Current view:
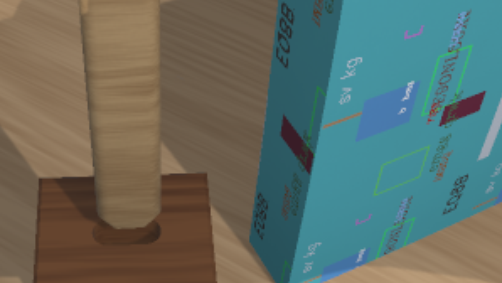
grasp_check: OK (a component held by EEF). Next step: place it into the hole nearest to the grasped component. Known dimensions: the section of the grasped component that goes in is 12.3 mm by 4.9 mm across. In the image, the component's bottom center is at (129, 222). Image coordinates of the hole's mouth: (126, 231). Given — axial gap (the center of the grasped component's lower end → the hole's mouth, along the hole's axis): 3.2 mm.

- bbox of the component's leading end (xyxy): [110, 215, 148, 228]
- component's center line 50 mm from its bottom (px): (120, 26)
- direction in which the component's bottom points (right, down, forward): [0.04, 0.64, 0.77]
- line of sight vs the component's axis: 37°
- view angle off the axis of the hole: 36°
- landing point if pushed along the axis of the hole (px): (130, 231)
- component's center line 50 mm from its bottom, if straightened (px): (120, 26)
